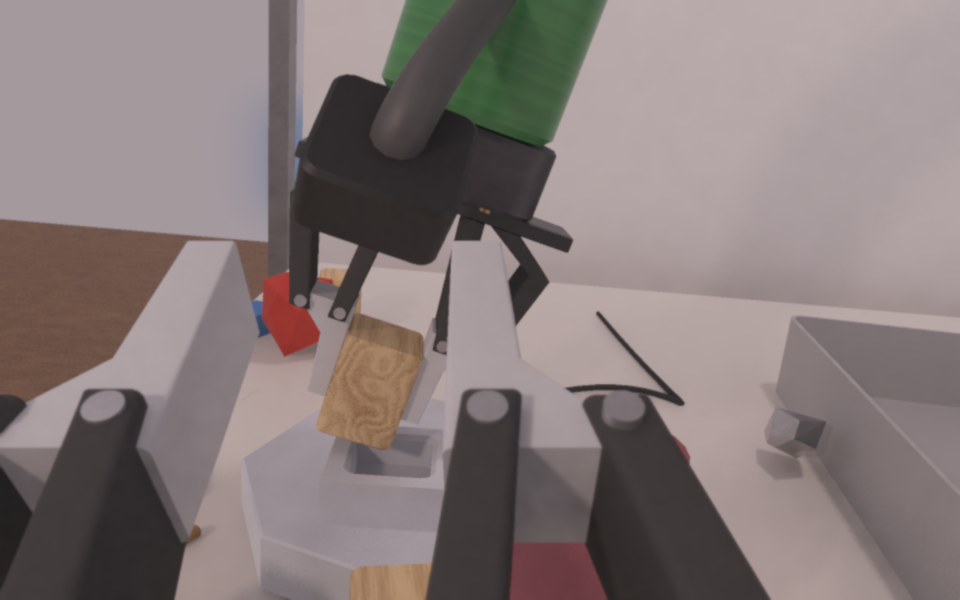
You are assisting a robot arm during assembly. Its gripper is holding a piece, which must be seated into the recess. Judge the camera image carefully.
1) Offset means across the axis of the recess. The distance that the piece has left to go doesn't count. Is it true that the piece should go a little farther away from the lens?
No

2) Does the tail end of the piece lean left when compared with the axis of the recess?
no

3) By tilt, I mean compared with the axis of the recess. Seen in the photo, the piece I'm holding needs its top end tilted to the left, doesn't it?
Yes

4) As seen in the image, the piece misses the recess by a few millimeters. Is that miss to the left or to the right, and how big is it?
To the left, 15.5 mm

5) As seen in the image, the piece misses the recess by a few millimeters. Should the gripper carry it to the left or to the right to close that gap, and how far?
To the right, 15.5 mm

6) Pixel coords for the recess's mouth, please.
(392, 453)

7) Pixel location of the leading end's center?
(355, 424)

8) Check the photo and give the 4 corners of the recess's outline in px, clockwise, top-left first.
(358, 433), (433, 438), (430, 476), (347, 470)

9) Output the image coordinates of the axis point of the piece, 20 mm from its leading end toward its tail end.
(370, 382)

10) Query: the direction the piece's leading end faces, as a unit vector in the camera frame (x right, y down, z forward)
[-0.35, 0.90, 0.25]

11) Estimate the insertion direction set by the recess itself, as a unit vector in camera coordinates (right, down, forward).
[-0.08, 0.96, 0.28]

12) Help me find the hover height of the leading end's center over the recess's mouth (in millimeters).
6.7 mm

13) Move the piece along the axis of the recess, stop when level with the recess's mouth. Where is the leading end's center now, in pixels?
(354, 439)

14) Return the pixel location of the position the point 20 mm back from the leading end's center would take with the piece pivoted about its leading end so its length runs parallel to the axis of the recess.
(357, 379)
